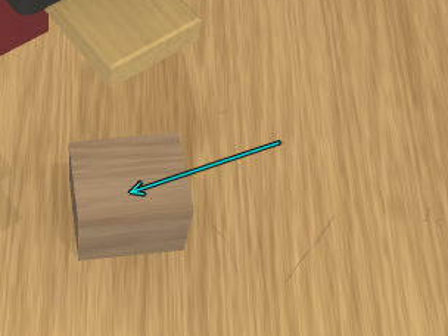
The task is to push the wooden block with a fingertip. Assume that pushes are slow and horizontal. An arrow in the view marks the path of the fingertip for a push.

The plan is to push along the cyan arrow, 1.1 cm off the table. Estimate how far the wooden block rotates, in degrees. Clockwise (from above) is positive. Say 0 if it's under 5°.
-30
